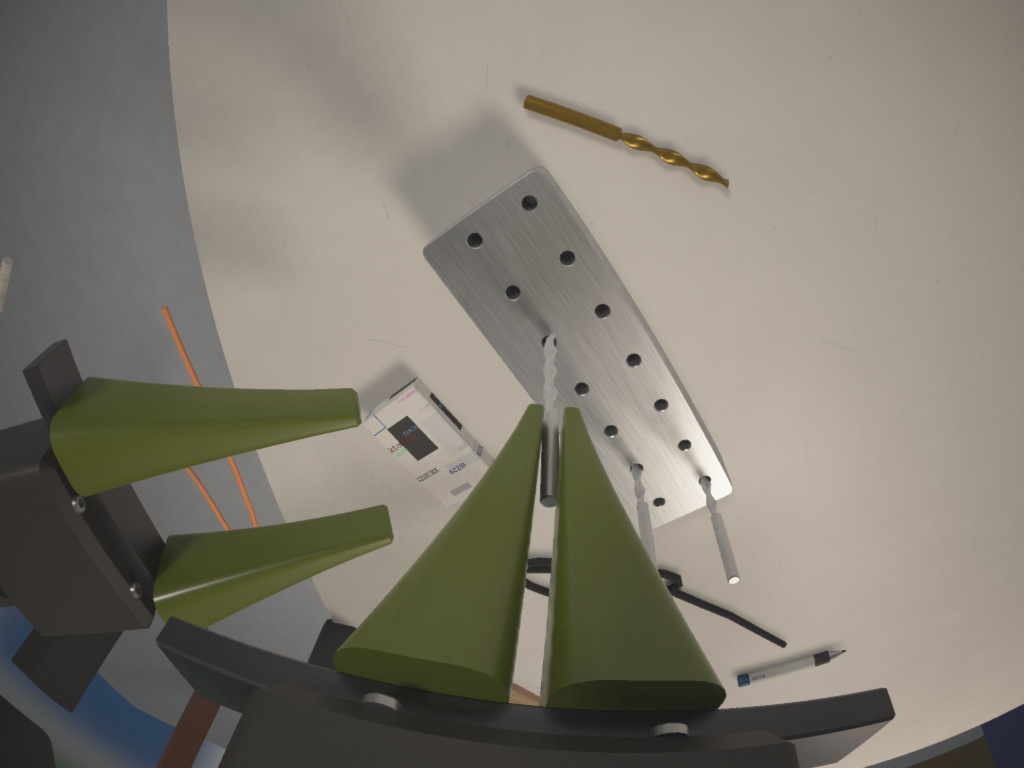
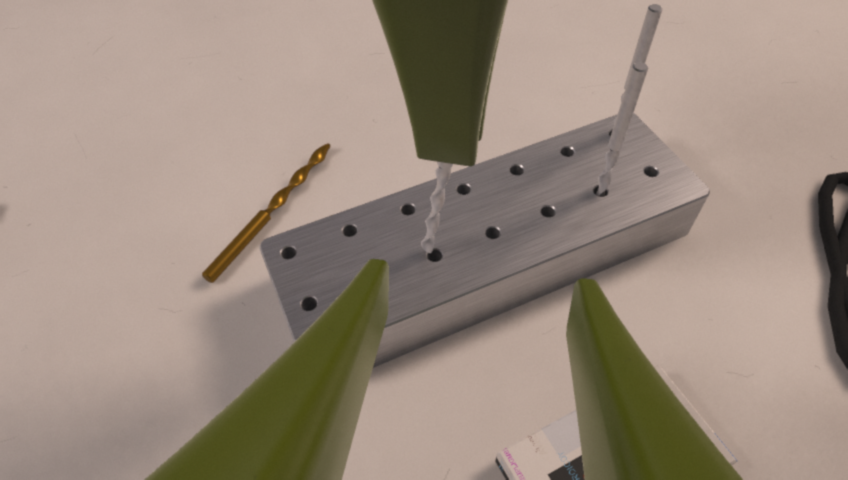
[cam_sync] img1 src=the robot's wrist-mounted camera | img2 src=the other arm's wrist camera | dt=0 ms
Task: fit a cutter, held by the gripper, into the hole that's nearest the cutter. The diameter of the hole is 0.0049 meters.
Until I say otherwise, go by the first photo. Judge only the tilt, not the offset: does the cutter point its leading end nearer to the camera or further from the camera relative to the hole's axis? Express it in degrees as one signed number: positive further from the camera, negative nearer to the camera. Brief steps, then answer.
Leading end at [550, 337]
50 mm back along its center line: [550, 443]
If it were straight, that would be at [543, 420]
The difference has a component of 23.0 px further from the camera
At about 3.39 px/mm, that's 23.0 / 3.39 = 6.8 mm
Its tail end leans asin(6.8 / 50) = 8° that way, so its leading end points nearer to the camera
So: -8
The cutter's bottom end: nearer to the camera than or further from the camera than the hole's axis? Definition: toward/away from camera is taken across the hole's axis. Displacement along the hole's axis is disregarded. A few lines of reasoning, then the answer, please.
The first photo: leading end at [550, 337], hole at [548, 342]
The second photo: leading end at [426, 248], hole at [434, 254]
Let g be the gap along the axis, d the offset away from the first photo's camera, and s the offset to the right in the first photo
s ≈ 0.5 mm
In the first photo it looks -1.7 mm out along the axis: 0.41 g + 0.91 d = -1.7
In the second photo it looks 2.1 mm out along the axis: 0.58 g - 0.19 d + 0.79 s = 2.1
Solving: g = 2.0 mm, d = -2.8 mm
So: nearer
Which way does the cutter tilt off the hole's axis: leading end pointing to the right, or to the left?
left
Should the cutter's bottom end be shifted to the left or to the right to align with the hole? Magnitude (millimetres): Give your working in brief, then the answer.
Leading end at [550, 337], hole at [548, 342]
Gap along the axis ≈ 2.1 mm
Pushed straight in, it lands at [550, 335]
Its miss has a component of 1.4 px to the right
Scale that way ≈ 3.0 px/mm
Offset = 1.4 / 3.0 = 0.5 mm
So: left, 0.5 mm
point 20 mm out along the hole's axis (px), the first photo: [546, 369]
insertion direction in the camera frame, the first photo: [0.11, -0.48, 0.87]
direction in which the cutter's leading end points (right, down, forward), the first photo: [0.07, -0.59, 0.80]
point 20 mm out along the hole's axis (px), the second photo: [434, 215]
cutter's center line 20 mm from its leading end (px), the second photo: [435, 207]
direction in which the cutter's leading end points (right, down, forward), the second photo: [-0.13, 0.61, 0.79]
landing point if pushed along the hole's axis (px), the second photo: [426, 252]
